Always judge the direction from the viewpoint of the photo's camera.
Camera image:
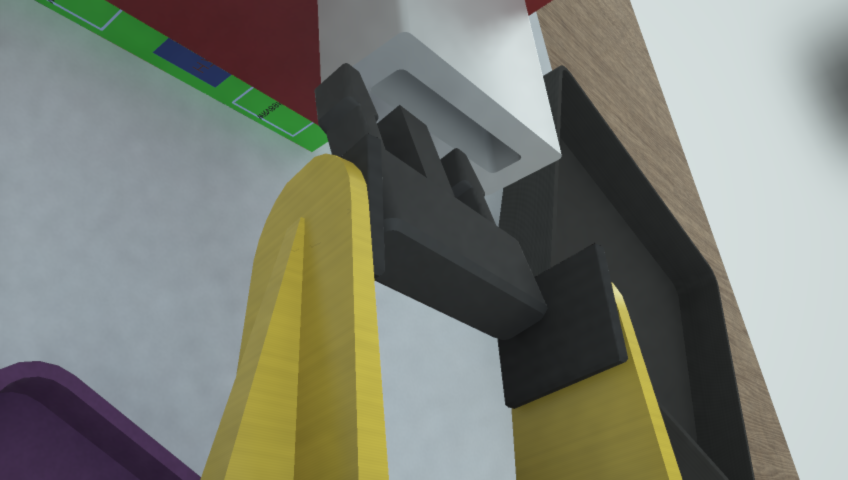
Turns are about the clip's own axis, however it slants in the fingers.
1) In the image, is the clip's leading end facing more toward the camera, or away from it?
Away

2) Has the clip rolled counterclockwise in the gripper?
No

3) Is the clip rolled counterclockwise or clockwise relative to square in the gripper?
Clockwise
